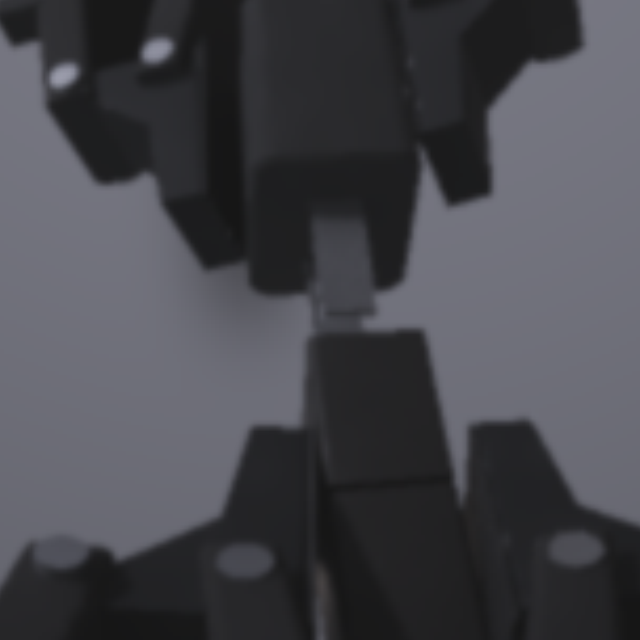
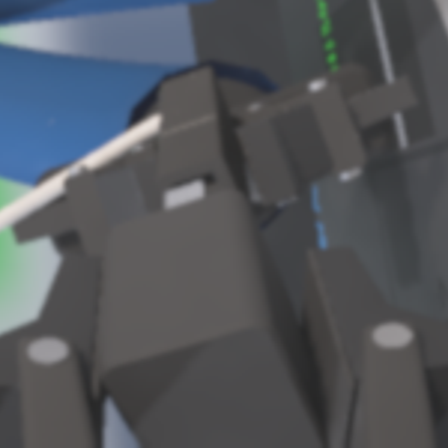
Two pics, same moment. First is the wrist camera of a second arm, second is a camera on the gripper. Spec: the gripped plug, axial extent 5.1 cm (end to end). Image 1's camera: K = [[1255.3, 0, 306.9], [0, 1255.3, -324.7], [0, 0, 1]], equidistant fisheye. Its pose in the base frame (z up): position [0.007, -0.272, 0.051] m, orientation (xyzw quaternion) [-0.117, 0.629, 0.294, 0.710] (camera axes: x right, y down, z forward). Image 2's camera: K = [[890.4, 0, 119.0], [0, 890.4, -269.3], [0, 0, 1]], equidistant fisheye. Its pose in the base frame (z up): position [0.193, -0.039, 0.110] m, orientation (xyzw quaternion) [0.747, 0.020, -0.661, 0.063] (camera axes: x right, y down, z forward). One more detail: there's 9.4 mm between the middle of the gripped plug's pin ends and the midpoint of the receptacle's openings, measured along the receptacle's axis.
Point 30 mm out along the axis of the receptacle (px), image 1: (332, 199)
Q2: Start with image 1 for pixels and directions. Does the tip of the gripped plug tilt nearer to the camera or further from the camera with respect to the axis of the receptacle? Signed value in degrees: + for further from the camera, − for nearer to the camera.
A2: 3
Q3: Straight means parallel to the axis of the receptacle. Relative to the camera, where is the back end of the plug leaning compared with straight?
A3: Toward the camera
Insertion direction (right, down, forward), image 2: [0.06, 0.05, 1.00]
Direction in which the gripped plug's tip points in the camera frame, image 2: [0.03, -0.01, 1.00]
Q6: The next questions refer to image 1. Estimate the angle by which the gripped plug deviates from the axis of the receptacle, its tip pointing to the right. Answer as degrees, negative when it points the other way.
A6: -1
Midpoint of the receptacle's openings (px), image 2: (208, 213)
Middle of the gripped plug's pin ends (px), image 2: (198, 218)
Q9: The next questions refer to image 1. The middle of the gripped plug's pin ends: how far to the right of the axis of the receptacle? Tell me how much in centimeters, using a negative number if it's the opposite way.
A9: -0.1
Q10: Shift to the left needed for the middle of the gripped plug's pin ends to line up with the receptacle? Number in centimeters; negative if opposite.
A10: -0.1
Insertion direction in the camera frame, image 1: [0.09, 0.38, -0.92]
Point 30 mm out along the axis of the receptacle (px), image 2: (214, 304)
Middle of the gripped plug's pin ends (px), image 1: (345, 346)
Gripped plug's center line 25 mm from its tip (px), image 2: (207, 304)
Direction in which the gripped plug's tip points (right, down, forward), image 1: [0.07, 0.43, -0.90]
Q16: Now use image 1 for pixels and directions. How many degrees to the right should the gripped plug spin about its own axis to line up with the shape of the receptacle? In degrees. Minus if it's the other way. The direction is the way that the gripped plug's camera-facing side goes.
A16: 0
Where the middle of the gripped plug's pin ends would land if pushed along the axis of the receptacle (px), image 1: (354, 408)
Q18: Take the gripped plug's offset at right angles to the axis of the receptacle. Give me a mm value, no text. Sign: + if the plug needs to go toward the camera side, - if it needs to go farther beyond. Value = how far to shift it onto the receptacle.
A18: 5
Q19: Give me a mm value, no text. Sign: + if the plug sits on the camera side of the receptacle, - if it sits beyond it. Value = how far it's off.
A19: -5
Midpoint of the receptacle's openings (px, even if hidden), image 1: (360, 385)
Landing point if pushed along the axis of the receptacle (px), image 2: (197, 193)
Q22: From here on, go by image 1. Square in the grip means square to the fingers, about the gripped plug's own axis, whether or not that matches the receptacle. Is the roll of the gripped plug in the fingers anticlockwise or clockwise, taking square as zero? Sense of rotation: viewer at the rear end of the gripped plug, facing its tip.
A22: Anticlockwise
